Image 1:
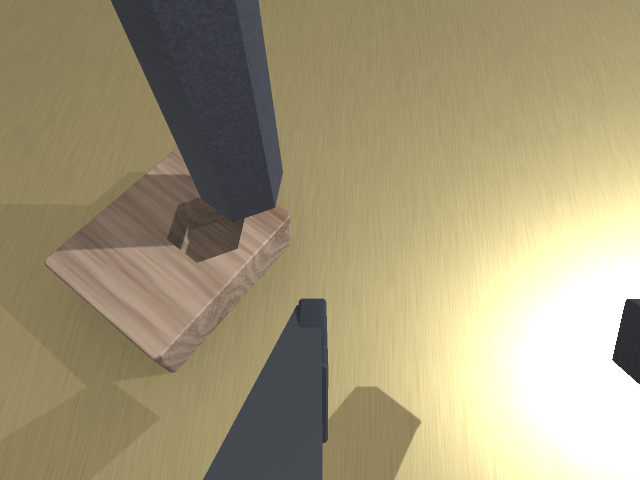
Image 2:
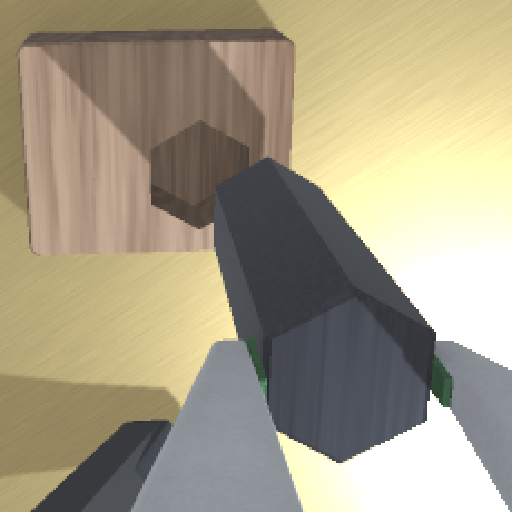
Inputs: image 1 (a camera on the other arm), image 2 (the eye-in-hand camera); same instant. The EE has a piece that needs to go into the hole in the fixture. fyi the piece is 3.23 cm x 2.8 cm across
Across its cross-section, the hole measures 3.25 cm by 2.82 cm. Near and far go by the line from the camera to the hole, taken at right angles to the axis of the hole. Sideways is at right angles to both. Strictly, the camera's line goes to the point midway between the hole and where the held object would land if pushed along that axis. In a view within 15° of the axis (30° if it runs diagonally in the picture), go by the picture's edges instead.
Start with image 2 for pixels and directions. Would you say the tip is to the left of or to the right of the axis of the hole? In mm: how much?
12.9 mm right

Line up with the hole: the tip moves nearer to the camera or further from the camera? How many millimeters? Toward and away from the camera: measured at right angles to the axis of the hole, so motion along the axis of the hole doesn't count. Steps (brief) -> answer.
Image 2: tip at (264, 213), hole at (199, 176)
Image 1: tip at (243, 187), hole at (207, 226)
Let g be the gap along the axis, d the offset away from image 2's camera, and s the offset to the right in image 2
s ≈ 12.9 mm
In image 2 it looks 15.0 mm out along the axis: 0.29 g + 0.95 d - 0.09 s = 15.0
In image 1 it looks 9.1 mm out along the axis: 0.51 g - 0.55 d + 0.66 s = 9.1
Solving: g = 14.7 mm, d = 12.5 mm
Final answer: 12.5 mm nearer

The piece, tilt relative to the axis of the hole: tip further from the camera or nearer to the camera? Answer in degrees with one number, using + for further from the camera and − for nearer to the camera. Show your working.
If it were straight, the piece would be seen about 21° from end-on
It's seen about 18° from end-on
Its back end leans 21 - 18 = 3° nearer to the camera, so its tip points further from the camera
Final answer: +3

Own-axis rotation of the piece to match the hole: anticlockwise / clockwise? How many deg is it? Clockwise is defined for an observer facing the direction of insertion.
1° anticlockwise

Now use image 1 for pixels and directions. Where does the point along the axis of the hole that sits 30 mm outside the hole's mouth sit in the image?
(190, 183)

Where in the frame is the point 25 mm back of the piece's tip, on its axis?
(231, 144)

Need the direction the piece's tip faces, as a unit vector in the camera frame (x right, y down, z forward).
[0.01, 0.46, 0.89]

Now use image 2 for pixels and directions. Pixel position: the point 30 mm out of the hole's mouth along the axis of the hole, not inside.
(209, 208)

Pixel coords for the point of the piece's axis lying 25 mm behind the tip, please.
(278, 241)

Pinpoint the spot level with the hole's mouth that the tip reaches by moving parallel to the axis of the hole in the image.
(256, 197)

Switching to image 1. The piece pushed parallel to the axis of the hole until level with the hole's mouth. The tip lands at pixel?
(247, 207)

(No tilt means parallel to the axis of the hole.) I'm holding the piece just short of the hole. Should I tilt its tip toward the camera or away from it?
Away from the camera.

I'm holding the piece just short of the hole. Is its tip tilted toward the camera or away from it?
Toward the camera.
